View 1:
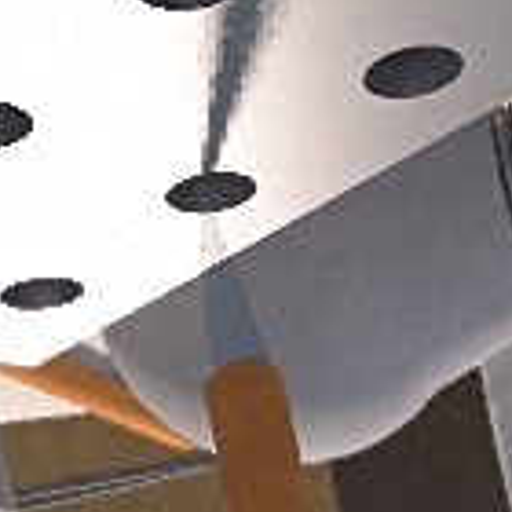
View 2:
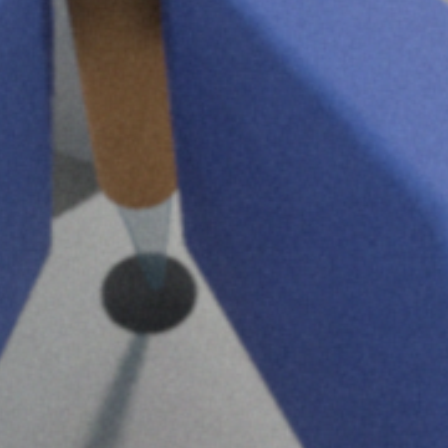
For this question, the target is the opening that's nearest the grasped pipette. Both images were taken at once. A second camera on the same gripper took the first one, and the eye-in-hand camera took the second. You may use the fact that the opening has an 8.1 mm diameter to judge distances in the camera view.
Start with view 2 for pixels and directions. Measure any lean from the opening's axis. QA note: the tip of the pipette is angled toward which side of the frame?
Right
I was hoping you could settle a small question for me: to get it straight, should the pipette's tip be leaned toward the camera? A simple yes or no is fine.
Yes
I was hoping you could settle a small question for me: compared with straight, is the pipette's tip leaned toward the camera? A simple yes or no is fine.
No
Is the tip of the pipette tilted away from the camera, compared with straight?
Yes
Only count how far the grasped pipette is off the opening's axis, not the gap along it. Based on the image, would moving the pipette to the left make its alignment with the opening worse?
No
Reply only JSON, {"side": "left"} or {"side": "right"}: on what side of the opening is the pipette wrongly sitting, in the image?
{"side": "right"}
